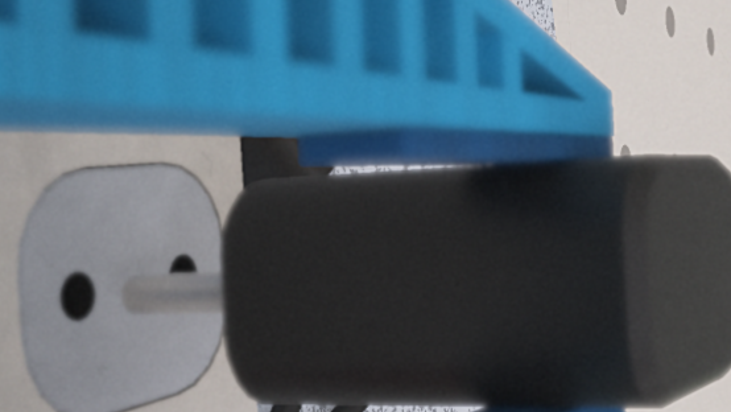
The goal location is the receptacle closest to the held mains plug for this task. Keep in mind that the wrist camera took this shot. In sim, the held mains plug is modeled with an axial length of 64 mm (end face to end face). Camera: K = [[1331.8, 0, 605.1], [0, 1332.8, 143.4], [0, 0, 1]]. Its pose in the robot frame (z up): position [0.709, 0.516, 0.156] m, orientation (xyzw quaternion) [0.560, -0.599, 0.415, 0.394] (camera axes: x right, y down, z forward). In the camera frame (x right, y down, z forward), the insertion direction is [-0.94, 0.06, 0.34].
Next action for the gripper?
Swing the held mains plug's rear end 2.1° away from the viewer, pivoting on its leading end. Twist it 2.4° anticlockwise, as seen from its rear end. Move the held mains plug 1.9 mm away from the viewer. Then slide it straight in.

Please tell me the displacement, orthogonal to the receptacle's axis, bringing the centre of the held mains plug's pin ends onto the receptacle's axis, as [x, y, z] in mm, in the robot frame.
[0.1, -2.0, 0.0]

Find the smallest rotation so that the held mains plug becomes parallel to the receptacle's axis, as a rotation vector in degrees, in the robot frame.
[2, -1, 0]

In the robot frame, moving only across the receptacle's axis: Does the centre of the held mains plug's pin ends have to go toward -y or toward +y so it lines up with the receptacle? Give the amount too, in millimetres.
-y, 2.0 mm

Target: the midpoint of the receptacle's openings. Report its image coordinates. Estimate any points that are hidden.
(133, 285)

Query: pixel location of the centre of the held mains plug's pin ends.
(189, 287)

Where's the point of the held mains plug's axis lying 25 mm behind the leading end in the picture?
(370, 282)

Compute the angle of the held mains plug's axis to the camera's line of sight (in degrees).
50.3°

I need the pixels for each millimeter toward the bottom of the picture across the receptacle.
8.2

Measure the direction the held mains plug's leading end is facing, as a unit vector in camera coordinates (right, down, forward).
[-0.92, 0.06, 0.38]

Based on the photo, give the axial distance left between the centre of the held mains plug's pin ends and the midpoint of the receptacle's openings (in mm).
9.7 mm

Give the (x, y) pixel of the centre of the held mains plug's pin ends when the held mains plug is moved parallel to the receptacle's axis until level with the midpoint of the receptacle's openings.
(122, 288)

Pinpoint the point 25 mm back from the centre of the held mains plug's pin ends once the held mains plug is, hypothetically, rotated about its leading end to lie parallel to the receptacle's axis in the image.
(374, 283)
